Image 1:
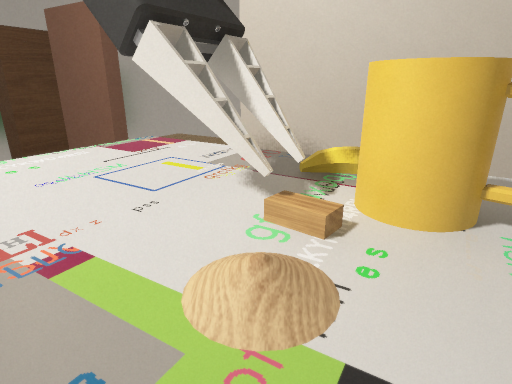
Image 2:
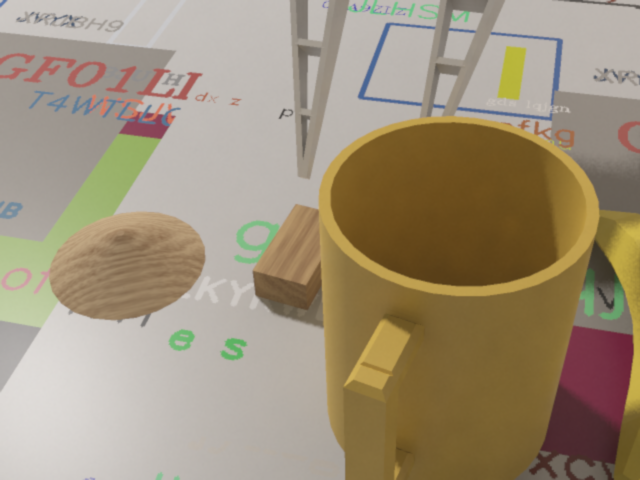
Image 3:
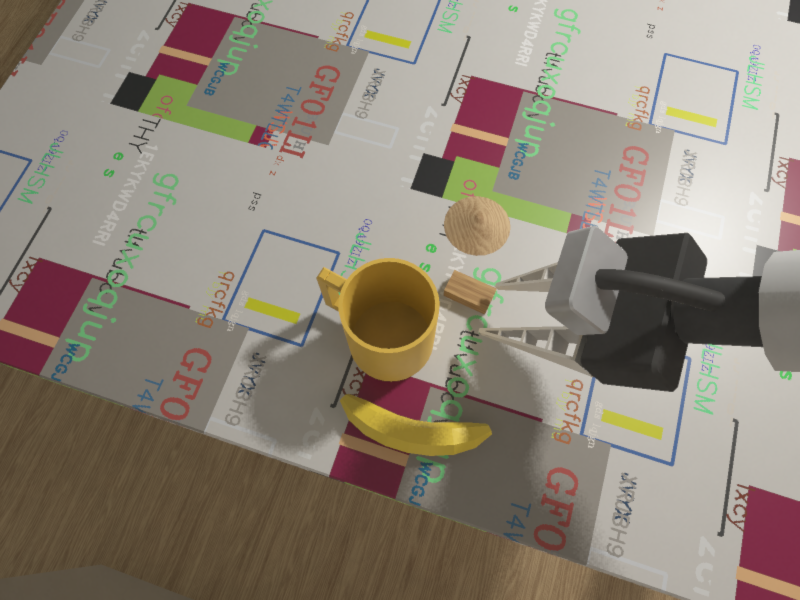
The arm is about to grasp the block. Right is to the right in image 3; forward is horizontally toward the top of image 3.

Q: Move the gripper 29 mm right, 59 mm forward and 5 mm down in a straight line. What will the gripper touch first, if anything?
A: Nothing
